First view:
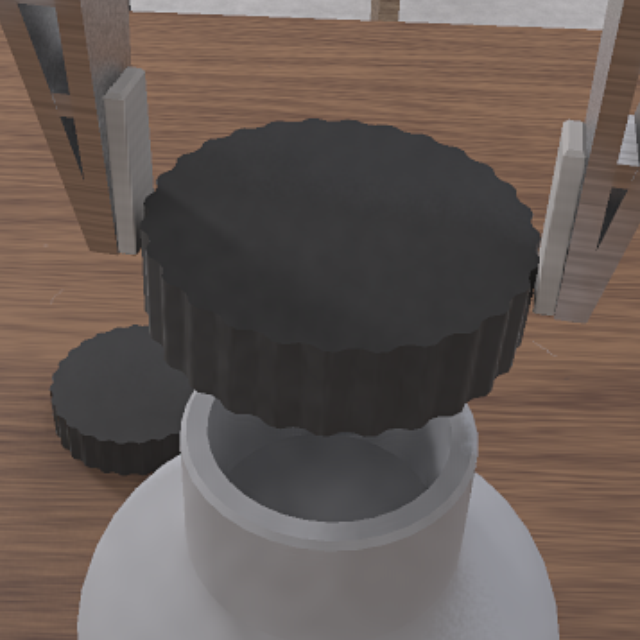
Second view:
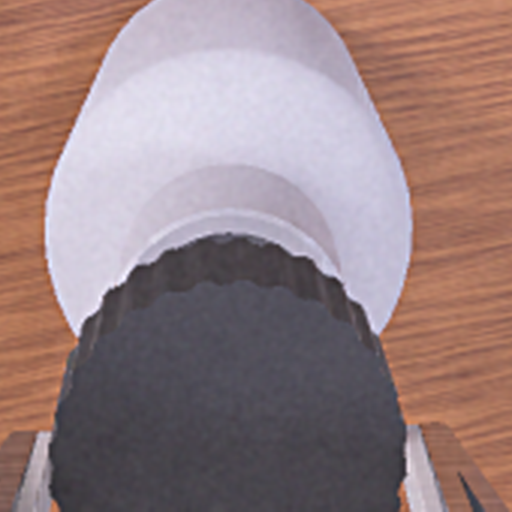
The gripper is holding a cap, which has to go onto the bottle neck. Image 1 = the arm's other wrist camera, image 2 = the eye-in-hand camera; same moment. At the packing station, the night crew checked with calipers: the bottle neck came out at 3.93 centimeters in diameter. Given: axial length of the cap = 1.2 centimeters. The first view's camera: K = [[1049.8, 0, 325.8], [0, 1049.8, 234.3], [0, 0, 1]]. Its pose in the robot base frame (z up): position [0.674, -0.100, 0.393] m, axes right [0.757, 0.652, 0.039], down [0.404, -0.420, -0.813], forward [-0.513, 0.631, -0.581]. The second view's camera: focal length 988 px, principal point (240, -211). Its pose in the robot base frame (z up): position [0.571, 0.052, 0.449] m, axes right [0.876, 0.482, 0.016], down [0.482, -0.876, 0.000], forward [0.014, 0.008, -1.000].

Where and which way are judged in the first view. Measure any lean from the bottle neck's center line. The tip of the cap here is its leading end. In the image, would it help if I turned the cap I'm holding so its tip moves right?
Yes

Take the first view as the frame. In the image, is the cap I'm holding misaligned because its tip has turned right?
No

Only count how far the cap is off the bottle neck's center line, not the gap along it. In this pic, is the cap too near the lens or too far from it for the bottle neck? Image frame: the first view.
Too far

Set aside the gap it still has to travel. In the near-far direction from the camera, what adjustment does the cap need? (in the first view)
Move it nearer the camera.
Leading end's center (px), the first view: (335, 297)
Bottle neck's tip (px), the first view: (329, 424)
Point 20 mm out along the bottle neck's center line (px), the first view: (336, 307)
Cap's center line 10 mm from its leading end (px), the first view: (341, 230)
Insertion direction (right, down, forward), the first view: [-0.04, 0.81, 0.58]
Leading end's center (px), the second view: (226, 402)
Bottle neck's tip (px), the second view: (229, 333)
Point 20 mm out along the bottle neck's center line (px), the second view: (230, 412)
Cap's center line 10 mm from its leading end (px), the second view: (229, 450)
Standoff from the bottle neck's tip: 20 mm
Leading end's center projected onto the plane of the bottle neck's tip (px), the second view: (226, 323)
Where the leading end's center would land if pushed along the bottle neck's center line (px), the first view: (328, 415)
